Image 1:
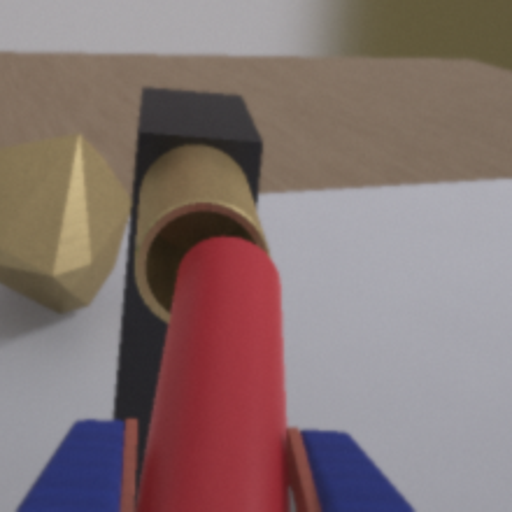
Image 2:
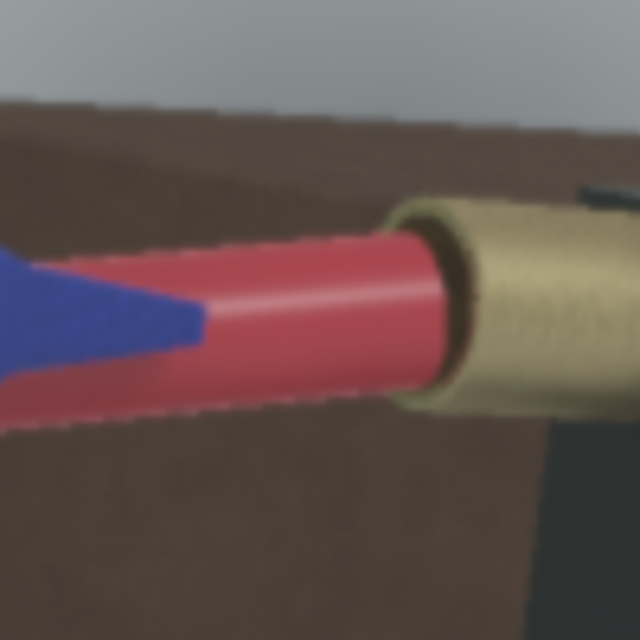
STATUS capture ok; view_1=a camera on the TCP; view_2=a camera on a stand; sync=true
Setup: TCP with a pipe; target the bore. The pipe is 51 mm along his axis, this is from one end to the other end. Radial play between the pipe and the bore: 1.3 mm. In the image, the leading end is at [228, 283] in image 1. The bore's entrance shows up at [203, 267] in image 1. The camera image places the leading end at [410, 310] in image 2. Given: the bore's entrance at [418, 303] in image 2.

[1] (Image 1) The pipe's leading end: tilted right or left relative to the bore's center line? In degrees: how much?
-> Right, 9°
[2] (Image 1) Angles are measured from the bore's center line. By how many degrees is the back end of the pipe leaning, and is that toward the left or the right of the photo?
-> 9°, toward the left.
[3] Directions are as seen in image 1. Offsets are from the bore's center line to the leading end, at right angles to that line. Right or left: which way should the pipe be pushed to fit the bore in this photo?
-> It should be pushed to the left.
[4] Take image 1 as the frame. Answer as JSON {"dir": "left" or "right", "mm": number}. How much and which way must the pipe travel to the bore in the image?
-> {"dir": "left", "mm": 3.6}
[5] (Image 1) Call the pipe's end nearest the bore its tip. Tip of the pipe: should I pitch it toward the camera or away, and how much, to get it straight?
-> Away, 7°
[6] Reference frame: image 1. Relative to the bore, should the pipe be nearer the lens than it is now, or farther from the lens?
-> Nearer
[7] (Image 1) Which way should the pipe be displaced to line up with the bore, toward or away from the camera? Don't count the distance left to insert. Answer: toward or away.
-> toward
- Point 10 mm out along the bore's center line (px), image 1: [207, 301]
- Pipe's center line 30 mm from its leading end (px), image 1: [217, 454]
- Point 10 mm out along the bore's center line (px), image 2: [337, 297]
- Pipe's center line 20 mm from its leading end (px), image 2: [231, 327]
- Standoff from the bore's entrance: 3.5 mm
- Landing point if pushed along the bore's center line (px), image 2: [439, 312]
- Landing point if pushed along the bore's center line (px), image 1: [226, 272]
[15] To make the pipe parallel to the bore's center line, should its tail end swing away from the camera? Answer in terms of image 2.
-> No
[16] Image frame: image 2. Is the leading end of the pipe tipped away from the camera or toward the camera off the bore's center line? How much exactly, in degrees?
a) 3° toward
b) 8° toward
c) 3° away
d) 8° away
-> b
